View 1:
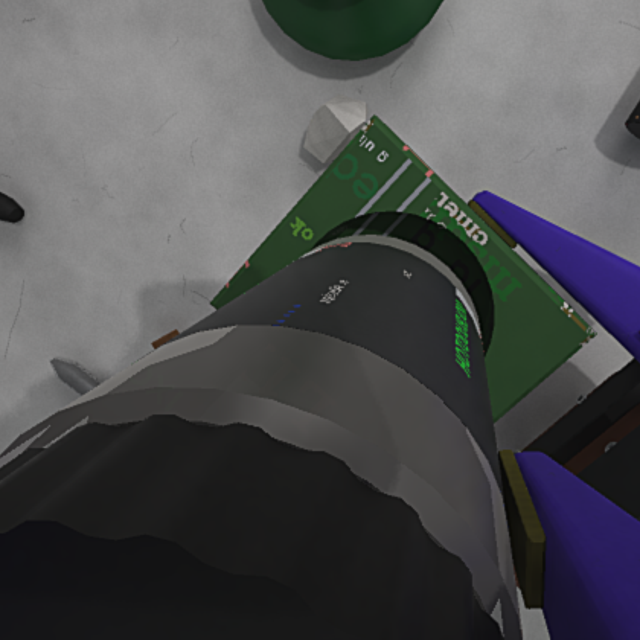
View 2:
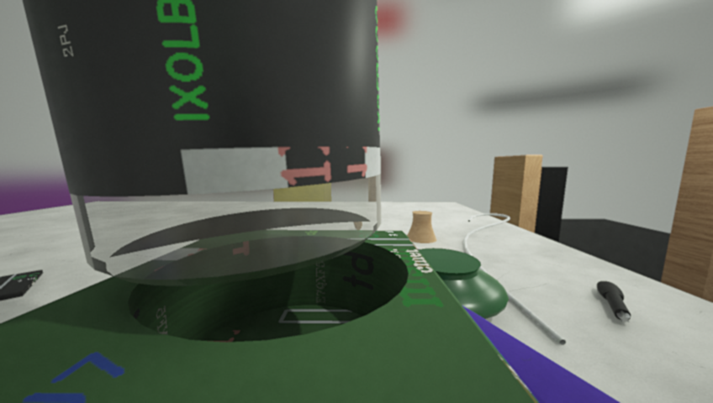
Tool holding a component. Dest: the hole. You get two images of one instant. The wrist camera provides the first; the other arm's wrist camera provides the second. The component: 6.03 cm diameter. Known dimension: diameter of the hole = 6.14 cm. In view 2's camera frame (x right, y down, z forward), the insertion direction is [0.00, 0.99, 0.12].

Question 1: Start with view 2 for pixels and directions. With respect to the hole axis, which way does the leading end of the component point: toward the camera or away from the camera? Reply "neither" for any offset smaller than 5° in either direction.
neither
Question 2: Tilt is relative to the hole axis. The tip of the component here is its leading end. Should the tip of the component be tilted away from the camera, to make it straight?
No
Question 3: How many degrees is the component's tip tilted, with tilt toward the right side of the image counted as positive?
3°
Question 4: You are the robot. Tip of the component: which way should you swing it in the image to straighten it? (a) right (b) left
b
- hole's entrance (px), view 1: (390, 314)
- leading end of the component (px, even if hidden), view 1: (372, 339)
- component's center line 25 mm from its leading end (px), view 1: (353, 379)
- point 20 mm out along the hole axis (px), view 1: (378, 334)
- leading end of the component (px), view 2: (260, 230)
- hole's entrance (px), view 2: (286, 264)
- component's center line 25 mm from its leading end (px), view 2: (249, 126)
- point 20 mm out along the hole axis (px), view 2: (284, 187)
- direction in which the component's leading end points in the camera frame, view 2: [0.04, 0.98, 0.18]
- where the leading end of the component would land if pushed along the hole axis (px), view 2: (262, 265)
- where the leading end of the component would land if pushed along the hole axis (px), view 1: (378, 330)
